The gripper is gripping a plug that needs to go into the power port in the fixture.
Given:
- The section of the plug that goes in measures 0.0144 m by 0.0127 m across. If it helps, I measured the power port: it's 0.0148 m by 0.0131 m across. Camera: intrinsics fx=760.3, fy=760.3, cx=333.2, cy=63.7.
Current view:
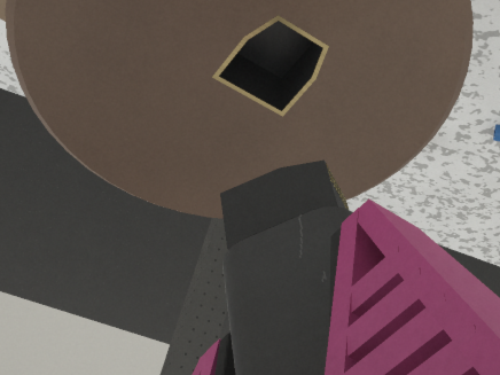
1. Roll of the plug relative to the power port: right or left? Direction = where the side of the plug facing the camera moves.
Right
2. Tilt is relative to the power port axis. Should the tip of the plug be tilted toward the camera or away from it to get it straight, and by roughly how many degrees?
Away from the camera, 2.4°
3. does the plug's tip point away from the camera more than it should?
no
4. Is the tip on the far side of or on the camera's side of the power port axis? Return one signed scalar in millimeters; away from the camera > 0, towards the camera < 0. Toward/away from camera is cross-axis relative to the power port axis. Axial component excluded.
2.5
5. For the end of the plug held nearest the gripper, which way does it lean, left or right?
right
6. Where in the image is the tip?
(287, 199)
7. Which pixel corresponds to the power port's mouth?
(275, 64)
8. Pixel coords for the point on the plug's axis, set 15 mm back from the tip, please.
(307, 287)
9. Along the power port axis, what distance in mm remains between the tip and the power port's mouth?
29.7 mm
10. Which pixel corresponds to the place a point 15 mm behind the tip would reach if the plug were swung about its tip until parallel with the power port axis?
(287, 286)
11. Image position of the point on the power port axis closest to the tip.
(273, 186)
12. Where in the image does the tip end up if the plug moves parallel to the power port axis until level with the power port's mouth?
(286, 77)
